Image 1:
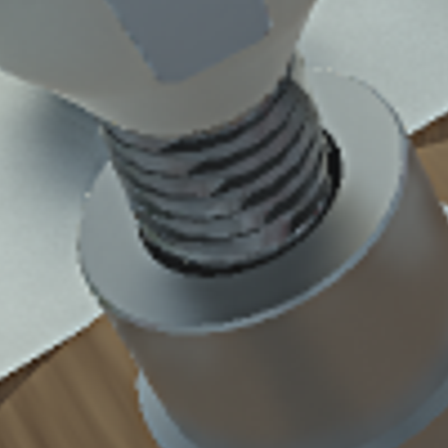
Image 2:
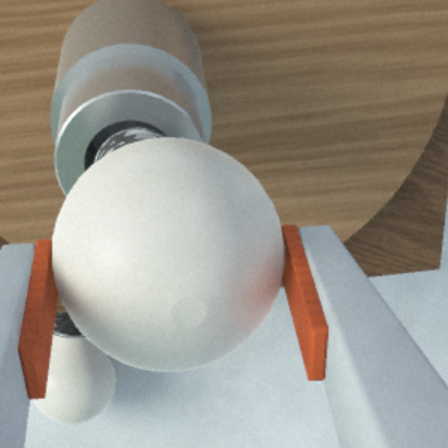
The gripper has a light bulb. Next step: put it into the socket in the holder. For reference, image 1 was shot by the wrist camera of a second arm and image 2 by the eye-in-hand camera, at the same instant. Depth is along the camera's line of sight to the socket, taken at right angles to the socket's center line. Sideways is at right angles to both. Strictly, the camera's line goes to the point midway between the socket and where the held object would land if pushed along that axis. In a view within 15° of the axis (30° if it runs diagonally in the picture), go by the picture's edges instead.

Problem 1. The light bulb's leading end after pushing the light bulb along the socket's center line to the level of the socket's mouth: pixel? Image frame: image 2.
[137, 166]
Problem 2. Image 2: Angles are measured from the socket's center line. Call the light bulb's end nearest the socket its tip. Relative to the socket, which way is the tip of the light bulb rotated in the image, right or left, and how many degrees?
Left, 7 degrees
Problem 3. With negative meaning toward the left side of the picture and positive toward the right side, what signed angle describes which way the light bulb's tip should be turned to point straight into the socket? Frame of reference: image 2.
+7°
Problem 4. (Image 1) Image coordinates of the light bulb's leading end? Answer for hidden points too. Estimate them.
[234, 189]
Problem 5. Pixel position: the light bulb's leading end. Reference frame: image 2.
[137, 169]
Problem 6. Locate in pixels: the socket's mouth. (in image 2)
[131, 165]
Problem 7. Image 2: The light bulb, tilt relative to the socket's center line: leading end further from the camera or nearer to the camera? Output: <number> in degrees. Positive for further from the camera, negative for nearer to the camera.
+7
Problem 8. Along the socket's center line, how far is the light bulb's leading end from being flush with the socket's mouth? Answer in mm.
1.5 mm
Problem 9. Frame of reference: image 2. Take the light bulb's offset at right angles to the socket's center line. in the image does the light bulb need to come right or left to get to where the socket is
left
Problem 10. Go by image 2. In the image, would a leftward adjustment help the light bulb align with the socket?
Yes
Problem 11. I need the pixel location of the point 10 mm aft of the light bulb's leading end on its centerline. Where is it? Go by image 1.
[206, 109]
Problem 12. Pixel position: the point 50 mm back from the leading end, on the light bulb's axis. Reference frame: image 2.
[183, 295]
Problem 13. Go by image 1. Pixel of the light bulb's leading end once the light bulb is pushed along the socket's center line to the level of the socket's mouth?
[241, 201]
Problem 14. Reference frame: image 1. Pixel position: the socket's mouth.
[239, 193]
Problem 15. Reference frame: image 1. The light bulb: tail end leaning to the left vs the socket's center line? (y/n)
no
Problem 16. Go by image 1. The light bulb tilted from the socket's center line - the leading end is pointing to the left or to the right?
left
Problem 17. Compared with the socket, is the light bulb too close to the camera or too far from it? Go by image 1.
Too close
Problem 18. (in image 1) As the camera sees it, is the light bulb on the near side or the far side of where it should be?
the near side
